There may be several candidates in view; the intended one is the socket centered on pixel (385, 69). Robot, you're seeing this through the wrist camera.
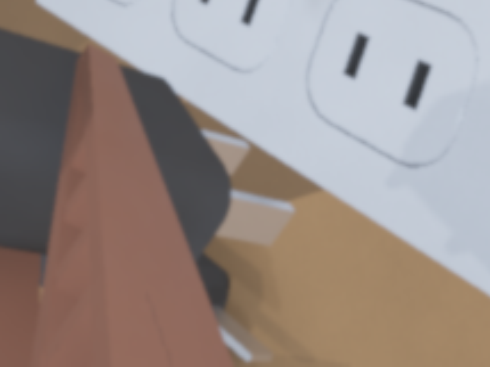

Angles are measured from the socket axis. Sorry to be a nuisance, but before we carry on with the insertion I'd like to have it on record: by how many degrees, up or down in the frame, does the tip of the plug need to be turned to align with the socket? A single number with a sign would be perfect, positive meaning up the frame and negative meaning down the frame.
+3°

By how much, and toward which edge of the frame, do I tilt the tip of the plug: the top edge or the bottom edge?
3° toward the top edge

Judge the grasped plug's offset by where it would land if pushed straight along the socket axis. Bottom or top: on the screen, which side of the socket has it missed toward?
bottom

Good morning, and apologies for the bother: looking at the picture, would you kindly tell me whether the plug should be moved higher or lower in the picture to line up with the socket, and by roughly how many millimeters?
Higher, by 22 mm

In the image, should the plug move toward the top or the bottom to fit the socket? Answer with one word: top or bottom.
top

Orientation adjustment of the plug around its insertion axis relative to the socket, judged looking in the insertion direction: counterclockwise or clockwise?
counterclockwise

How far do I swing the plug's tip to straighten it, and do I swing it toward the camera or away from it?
2°, away from the camera

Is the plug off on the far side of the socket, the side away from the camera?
Yes
